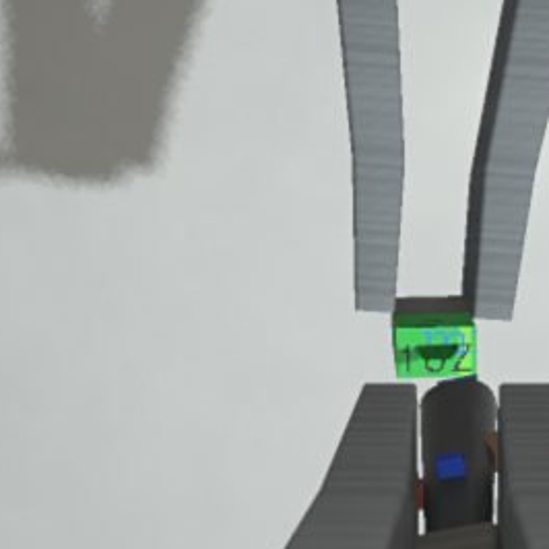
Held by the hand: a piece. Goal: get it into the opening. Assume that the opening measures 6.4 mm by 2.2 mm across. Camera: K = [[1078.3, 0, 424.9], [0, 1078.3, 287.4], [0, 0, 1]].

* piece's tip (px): [458, 382]
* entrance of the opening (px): [436, 352]
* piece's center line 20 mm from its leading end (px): [458, 448]
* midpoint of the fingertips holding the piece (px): [457, 476]
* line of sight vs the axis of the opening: 15°
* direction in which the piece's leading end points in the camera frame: [0.03, -0.31, 0.95]
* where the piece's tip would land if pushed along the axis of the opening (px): [452, 363]
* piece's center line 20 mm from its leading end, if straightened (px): [473, 427]

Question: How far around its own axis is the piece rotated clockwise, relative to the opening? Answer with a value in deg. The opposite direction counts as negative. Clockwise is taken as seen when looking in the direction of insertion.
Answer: -12

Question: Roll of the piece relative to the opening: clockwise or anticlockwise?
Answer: anticlockwise

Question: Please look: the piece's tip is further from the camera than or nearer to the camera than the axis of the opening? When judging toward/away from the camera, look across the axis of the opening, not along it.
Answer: further

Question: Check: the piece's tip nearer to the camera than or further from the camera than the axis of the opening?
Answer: further

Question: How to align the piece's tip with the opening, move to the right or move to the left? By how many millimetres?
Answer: 1.6 mm left

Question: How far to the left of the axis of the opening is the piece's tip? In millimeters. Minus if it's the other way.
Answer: -1.6

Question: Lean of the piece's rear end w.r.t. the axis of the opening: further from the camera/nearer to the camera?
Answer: further

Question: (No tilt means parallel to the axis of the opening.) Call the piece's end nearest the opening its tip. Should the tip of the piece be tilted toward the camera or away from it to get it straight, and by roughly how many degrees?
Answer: Away from the camera, 6°
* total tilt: 9°
